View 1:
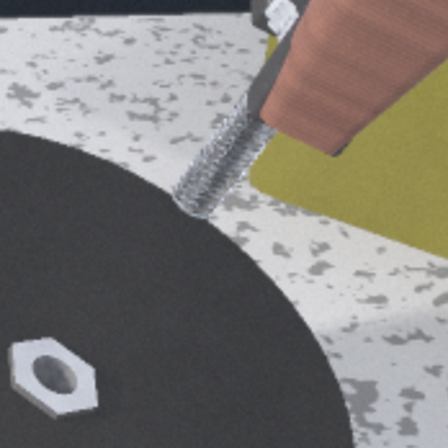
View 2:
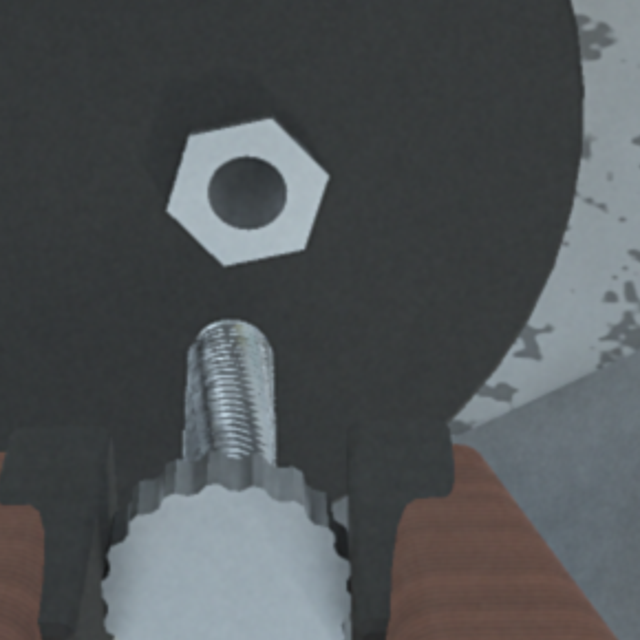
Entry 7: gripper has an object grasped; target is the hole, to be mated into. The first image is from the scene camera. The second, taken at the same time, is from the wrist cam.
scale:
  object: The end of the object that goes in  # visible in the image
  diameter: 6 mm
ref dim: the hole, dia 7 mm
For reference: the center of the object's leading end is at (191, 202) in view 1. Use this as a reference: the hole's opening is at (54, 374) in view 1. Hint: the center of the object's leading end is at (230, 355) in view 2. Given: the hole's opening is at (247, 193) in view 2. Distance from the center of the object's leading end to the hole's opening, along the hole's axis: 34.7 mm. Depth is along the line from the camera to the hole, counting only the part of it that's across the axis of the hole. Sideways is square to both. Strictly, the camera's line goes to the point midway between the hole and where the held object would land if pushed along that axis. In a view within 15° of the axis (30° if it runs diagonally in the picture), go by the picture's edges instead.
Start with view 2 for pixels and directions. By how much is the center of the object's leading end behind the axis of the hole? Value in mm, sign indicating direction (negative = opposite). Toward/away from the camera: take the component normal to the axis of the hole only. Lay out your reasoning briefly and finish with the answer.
View 2: tip at (230, 355), hole at (247, 193)
View 1: tip at (191, 202), hole at (54, 374)
Let g be the gap along the axis, d the offset away from view 2's camera, and s the offset to the right in view 2
s ≈ -0.3 mm
In view 2 it looks 11.6 mm out along the axis: 0.38 g + 0.93 d = 11.6
In view 1 it looks 27.5 mm out along the axis: 0.78 g - 0.11 d - 0.61 s = 27.5
Solving: g = 34.8 mm, d = -1.7 mm
So: -1.7
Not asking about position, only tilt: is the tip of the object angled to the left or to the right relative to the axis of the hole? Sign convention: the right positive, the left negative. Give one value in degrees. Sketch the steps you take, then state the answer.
Tip at (230, 355)
30 mm back along its center line: (227, 578)
If it were straight, that would be at (212, 590)
The difference has a component of 13.8 px to the right
At about 17.42 px/mm, that's 13.8 / 17.42 = 0.8 mm
Its tail end leans asin(0.8 / 30) = 2° that way, so its tip points to the left
So: -2
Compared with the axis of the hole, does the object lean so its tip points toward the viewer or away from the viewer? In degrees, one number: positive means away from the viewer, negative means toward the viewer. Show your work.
If it were straight, the object would be seen about 27° from end-on
It's seen about 25° from end-on
Its tail end leans 27 - 25 = 2° toward the viewer, so its tip points away from the viewer
So: 2
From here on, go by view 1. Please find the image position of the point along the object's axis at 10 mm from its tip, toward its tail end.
(234, 146)
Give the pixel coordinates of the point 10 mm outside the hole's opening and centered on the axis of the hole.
(88, 327)
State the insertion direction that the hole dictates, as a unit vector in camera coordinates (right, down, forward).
[-0.39, 0.68, 0.62]
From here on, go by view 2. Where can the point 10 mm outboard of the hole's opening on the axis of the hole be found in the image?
(244, 238)
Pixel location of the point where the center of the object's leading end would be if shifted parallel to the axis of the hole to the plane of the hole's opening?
(245, 175)
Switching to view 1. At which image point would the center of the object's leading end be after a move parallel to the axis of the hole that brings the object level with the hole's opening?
(65, 379)
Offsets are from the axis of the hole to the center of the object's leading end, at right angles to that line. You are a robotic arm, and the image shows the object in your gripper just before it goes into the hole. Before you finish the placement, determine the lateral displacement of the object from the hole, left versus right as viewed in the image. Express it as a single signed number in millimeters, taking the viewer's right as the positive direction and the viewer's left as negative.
+1.5 mm
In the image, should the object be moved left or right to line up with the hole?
Left
